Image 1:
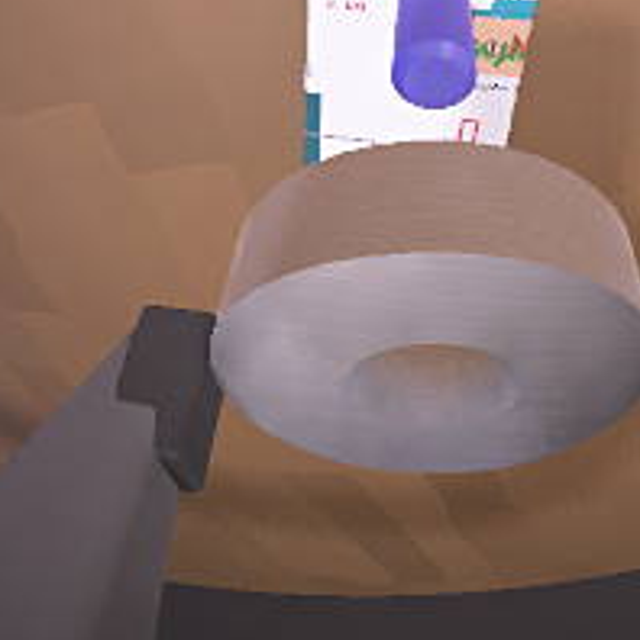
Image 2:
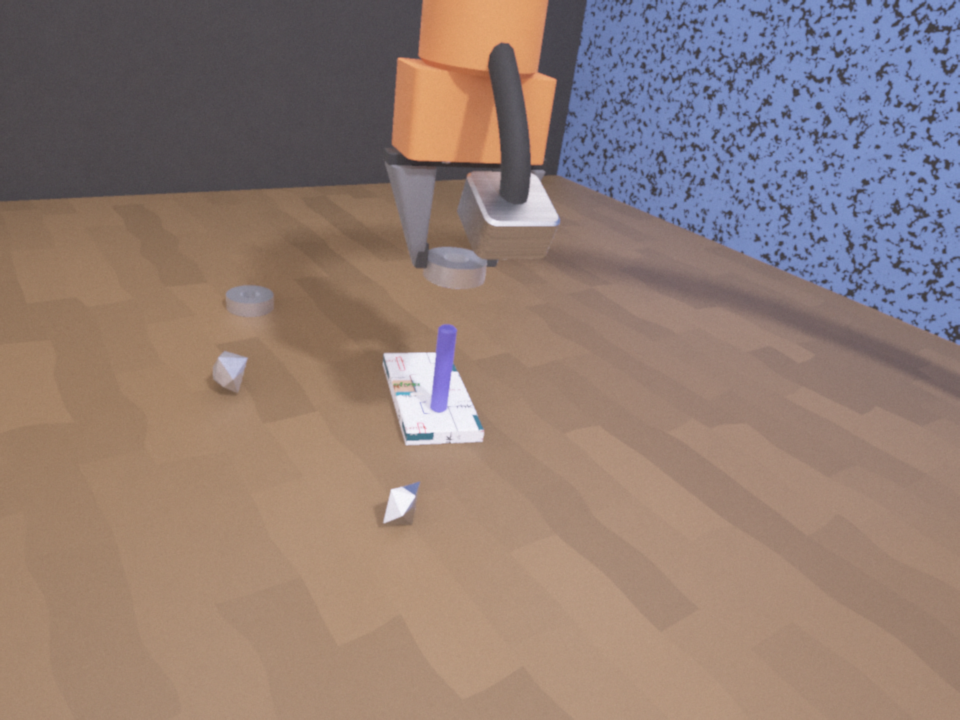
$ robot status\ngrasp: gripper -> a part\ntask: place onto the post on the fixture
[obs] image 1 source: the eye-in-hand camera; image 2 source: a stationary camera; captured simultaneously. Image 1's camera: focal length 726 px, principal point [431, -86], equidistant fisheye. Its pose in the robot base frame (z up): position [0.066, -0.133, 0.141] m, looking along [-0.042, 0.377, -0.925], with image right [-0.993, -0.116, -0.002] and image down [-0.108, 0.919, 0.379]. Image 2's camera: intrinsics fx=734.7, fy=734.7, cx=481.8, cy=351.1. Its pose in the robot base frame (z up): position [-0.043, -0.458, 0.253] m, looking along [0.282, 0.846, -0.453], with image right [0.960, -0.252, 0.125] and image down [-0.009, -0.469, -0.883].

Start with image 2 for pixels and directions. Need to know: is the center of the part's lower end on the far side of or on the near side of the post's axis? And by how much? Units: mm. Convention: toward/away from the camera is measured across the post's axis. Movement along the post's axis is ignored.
Near side, 0.3 mm

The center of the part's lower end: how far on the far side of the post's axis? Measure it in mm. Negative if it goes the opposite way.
-0.3
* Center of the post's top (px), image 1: [434, 82]
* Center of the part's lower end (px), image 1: [434, 282]
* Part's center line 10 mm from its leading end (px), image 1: [434, 375]
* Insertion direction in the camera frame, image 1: [0.00, -0.38, 0.93]
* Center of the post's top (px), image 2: [447, 327]
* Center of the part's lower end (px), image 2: [453, 276]
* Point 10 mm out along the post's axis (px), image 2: [449, 311]
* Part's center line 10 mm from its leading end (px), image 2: [455, 260]
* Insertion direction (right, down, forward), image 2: [-0.12, 0.88, 0.45]
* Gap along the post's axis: 32.0 mm
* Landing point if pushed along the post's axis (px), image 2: [448, 327]
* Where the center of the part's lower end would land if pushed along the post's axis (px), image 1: [434, 80]
